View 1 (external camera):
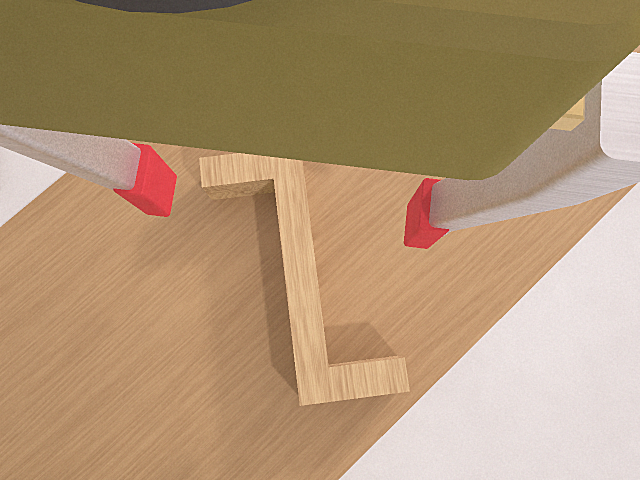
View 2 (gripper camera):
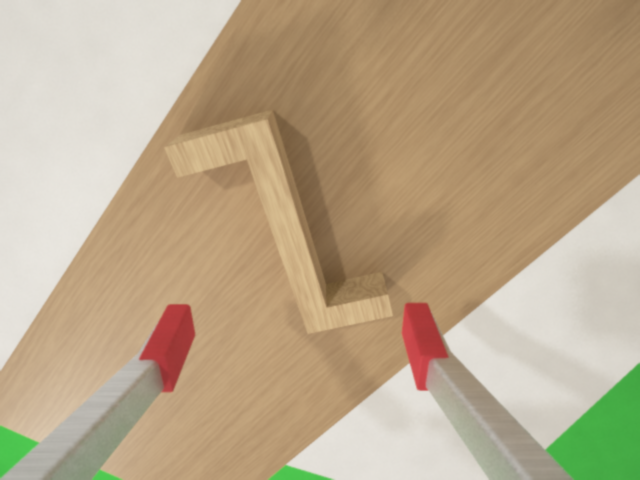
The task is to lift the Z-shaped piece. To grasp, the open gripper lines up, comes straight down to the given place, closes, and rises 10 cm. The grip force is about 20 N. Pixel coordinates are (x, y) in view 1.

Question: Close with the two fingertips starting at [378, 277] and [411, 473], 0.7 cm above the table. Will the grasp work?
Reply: Yes.
